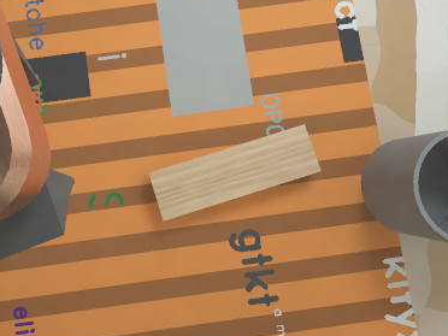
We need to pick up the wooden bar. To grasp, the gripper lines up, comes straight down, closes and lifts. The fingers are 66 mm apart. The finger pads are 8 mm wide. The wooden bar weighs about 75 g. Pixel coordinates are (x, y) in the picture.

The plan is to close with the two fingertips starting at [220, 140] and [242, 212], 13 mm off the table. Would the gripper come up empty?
No.
